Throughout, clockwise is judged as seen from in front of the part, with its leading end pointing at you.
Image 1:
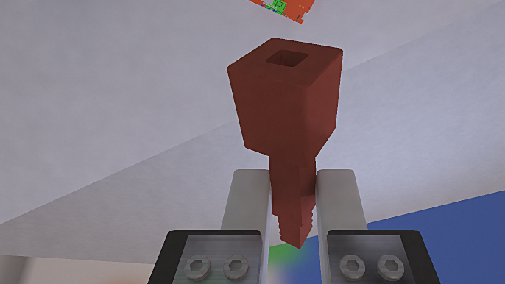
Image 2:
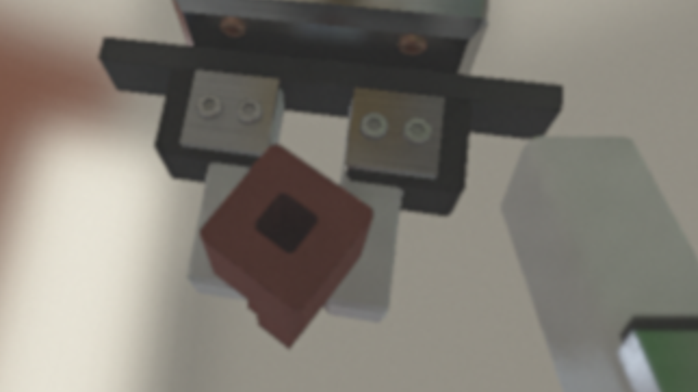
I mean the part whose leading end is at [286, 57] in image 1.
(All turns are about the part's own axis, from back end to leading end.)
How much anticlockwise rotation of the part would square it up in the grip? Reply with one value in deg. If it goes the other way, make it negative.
28
